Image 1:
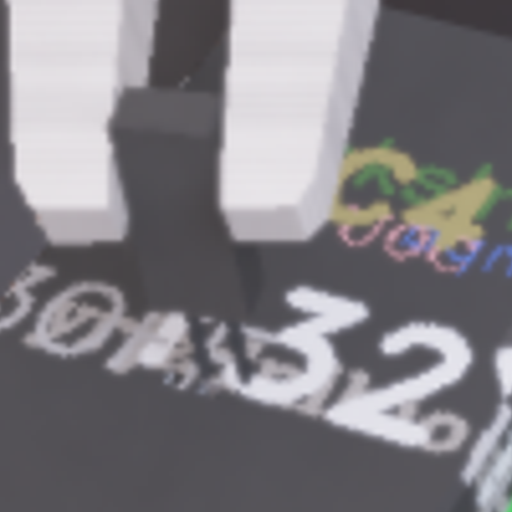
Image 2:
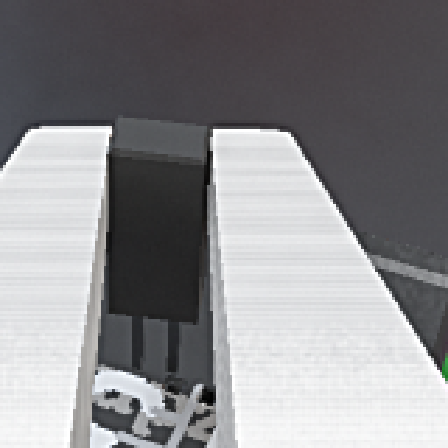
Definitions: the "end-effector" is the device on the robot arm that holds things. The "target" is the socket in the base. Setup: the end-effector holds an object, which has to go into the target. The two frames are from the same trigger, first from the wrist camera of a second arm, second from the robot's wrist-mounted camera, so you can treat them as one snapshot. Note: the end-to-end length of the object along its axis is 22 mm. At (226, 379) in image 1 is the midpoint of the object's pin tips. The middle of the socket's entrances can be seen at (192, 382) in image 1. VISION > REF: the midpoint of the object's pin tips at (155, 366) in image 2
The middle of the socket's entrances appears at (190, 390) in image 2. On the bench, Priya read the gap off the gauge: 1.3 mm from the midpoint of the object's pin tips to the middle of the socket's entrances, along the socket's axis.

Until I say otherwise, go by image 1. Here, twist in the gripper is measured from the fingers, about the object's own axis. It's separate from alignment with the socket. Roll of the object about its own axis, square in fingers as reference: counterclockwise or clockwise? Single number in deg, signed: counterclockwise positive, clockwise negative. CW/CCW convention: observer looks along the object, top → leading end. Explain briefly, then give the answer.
Across its leading end, its midline runs from (201, 376) to (252, 382)
Square in the fingers, that would run from (200, 379) to (253, 379)
So it's rolled about 9° clockwise
Answer: -9
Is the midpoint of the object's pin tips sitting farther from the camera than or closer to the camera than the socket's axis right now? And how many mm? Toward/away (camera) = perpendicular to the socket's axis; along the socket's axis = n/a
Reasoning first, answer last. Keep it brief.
Image 1: leading end at (226, 379), socket at (192, 382)
Image 2: leading end at (155, 366), socket at (190, 390)
Let g be the gap along the axis, d the offset away from image 1's camera, and s the offset to the right in image 1
s ≈ 2.1 mm
In image 1 it looks -0.3 mm out along the axis: 0.71 g + 0.7 d - 0.01 s = -0.3
In image 2 it looks 1.6 mm out along the axis: 0.62 g - 0.74 d - 0.26 s = 1.6
Solving: g = 1.4 mm, d = -1.8 mm
Answer: 1.8 mm closer
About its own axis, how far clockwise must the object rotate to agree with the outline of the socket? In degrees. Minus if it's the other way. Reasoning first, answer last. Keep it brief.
Across its leading end, its midline runs from (201, 376) to (252, 382)
Matched to the socket, that would run from (203, 372) to (249, 386)
So it's rolled about 13° counterclockwise
Answer: +13
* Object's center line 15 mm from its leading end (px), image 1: (186, 198)
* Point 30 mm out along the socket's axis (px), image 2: (205, 62)
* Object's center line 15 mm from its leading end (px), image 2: (158, 215)
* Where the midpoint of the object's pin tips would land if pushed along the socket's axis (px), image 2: (155, 378)
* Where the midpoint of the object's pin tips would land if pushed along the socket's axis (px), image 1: (229, 394)
